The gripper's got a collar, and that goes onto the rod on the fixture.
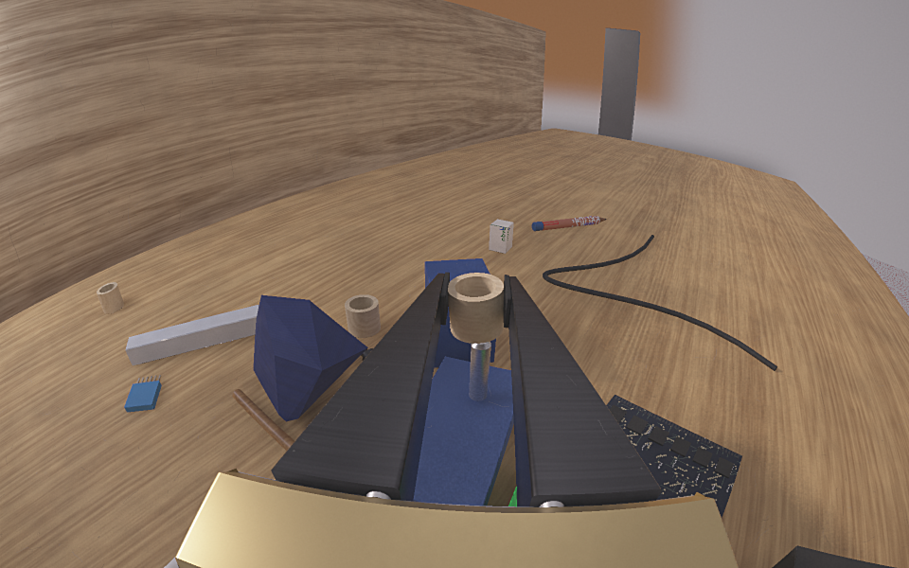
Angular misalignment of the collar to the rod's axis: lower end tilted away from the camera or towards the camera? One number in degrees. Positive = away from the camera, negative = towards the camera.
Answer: 2
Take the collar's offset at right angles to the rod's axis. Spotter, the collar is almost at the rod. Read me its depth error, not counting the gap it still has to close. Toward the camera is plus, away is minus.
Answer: +4.1 mm
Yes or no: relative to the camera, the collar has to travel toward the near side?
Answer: No
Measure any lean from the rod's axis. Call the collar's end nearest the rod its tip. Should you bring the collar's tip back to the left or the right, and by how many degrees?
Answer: The left, 4°
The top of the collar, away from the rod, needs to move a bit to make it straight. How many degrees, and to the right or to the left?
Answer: 4° to the right
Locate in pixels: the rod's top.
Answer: (481,340)
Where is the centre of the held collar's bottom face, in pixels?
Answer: (477,327)
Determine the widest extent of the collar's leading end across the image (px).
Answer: 53 px
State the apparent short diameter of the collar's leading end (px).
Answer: 31 px
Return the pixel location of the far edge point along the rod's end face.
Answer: (481,337)
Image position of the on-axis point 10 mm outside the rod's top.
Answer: (482,322)
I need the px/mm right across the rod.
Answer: 2.2
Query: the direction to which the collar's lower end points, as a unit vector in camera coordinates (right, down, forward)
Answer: [0.06, 0.86, 0.50]
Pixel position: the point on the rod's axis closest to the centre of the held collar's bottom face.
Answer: (482,322)
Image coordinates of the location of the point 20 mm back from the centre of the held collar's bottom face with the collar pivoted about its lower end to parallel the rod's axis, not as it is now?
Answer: (478,288)
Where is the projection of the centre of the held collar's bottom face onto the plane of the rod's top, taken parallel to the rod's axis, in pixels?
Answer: (476,345)
